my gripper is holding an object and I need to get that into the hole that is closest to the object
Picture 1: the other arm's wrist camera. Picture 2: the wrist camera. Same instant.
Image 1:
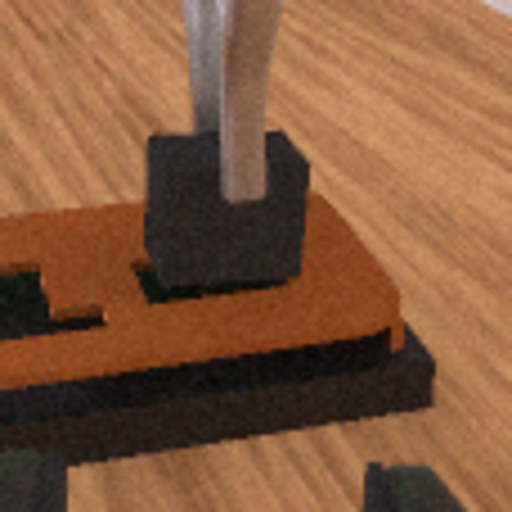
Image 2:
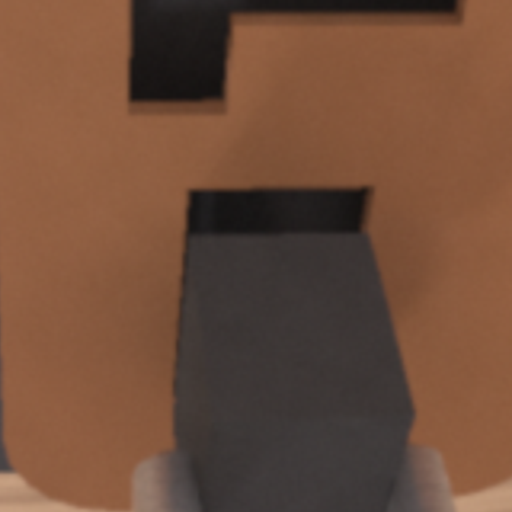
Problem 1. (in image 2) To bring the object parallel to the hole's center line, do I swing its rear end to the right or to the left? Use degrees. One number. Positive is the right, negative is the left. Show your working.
Leading end at [264, 327]
20 mm back along its center line: [287, 472]
If it were straight, that would be at [289, 462]
The difference has a component of 3.5 px to the left
At about 10.03 px/mm, that's 3.5 / 10.03 = 0.3 mm
Its rear end leans asin(0.3 / 20) = 1° that way, so its leading end points to the right
So: 1
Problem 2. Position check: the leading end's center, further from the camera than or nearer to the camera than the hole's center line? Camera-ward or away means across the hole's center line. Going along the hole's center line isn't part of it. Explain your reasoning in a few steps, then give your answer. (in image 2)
Image 2: leading end at [264, 327], hole at [269, 298]
Image 1: leading end at [220, 264], hole at [209, 273]
Let g be the gap along the axis, d the offset away from image 2's camera, and s the offset to the right in image 2
s ≈ -1.1 mm
In image 2 it looks 3.1 mm out along the axis: 0.67 g + 0.74 d = 3.1
In image 1 it looks 2.5 mm across the axis (right is positive): 0.89 d - 0.45 s = 2.5
Solving: g = 2.1 mm, d = 2.3 mm
So: further
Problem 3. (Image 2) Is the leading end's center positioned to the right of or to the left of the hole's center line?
left
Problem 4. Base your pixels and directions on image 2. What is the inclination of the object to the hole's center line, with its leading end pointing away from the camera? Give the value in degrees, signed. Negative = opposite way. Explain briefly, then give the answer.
Leading end at [264, 327]
20 mm back along its center line: [287, 472]
If it were straight, that would be at [289, 462]
The difference has a component of 9.8 px further from the camera
At about 6.5 px/mm, that's 9.8 / 6.5 = 1.5 mm
Its rear end leans asin(1.5 / 20) = 4° that way, so its leading end points nearer to the camera
So: -4
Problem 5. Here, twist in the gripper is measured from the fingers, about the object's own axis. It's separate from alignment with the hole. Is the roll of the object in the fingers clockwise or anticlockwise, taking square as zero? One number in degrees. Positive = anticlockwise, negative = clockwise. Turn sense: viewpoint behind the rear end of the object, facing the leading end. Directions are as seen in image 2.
0
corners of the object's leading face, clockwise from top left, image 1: [147, 249], [272, 242], [296, 278], [164, 287]
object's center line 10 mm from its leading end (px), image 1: [223, 219]
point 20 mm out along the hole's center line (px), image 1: [206, 185]
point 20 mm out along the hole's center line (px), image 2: [294, 429]
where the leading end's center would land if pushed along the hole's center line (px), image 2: [262, 314]
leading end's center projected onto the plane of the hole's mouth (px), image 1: [221, 273]
